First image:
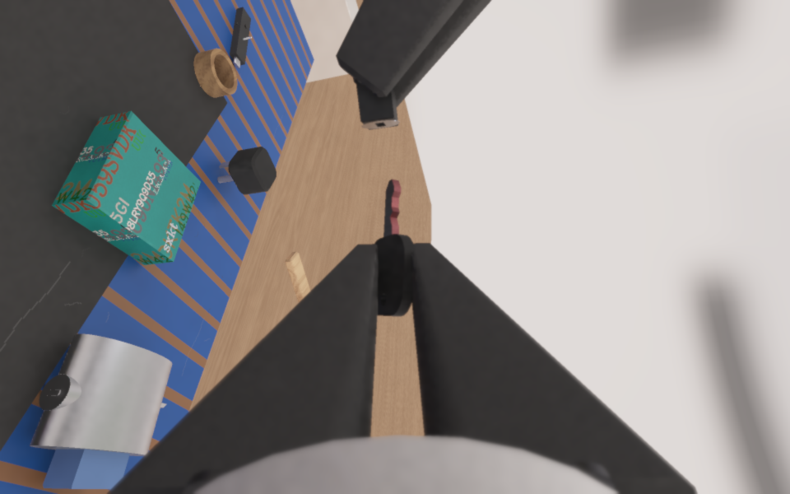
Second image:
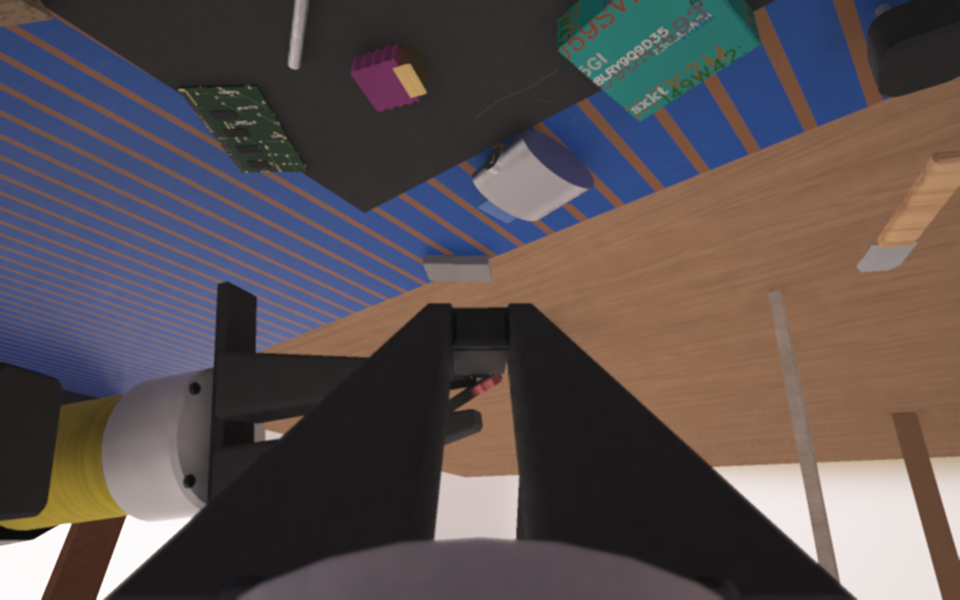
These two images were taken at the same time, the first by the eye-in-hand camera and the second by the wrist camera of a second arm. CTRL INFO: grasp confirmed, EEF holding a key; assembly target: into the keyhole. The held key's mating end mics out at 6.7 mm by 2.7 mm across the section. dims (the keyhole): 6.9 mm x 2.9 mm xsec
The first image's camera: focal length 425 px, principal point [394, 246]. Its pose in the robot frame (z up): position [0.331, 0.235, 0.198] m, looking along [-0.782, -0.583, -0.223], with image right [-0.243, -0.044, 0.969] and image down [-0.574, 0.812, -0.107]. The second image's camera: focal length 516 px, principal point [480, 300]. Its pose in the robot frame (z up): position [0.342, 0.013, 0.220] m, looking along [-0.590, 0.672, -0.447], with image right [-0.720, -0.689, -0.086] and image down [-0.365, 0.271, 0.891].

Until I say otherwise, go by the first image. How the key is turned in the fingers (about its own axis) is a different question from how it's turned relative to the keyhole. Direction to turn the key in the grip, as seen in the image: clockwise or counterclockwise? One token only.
counterclockwise
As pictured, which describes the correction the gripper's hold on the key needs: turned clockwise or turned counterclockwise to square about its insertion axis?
It needs to be turned counterclockwise.
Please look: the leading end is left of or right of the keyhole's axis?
Right
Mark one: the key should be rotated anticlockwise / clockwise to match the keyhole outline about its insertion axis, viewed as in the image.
anticlockwise
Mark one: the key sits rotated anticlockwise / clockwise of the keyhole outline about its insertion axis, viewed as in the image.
clockwise
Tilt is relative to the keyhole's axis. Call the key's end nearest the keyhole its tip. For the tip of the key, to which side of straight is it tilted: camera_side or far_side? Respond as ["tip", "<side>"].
["tip", "far_side"]
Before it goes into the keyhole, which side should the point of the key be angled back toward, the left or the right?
It should be angled back toward the left.
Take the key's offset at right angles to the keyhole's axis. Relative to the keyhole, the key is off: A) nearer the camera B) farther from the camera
B
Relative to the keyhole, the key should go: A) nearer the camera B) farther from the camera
A
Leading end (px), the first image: [393, 180]
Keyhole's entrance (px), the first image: [380, 124]
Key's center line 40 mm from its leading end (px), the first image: [388, 296]
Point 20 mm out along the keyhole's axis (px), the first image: [387, 185]
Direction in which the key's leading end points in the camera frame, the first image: [0.04, -0.99, 0.16]
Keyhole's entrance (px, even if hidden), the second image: [478, 357]
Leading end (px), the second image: [495, 380]
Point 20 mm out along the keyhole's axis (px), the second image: [477, 377]
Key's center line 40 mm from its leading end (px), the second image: [462, 396]
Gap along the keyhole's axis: 18.3 mm
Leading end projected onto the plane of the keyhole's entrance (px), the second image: [498, 362]
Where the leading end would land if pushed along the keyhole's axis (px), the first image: [387, 126]
